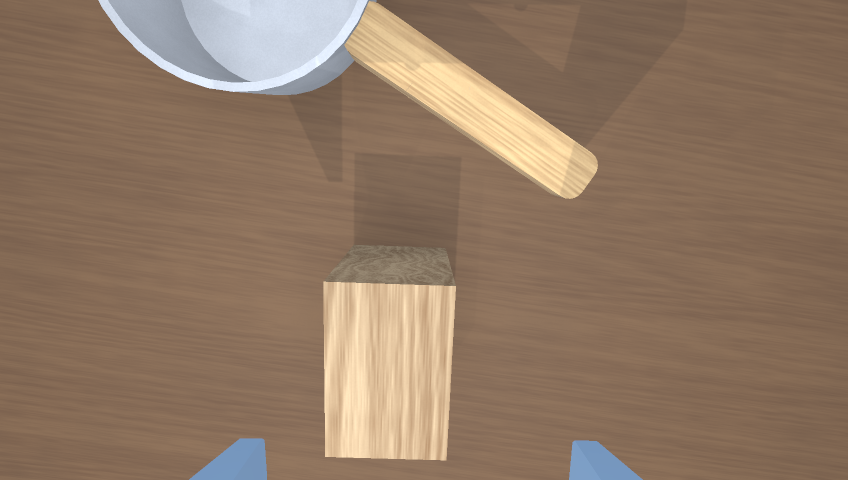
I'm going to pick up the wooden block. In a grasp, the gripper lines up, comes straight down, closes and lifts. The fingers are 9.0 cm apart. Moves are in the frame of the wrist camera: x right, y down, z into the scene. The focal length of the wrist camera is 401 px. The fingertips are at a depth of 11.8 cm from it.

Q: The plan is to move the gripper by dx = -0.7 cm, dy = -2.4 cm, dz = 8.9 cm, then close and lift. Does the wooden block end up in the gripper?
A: Yes

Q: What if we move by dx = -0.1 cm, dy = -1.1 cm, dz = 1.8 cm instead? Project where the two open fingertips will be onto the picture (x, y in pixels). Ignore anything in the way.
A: [283, 398] and [548, 400]

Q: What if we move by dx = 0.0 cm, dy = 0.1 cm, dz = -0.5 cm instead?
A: [258, 471] and [577, 473]

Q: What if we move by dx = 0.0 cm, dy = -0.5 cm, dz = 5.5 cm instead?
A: [316, 377] and [524, 378]

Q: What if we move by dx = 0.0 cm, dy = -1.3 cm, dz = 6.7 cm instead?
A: [322, 351] and [517, 352]
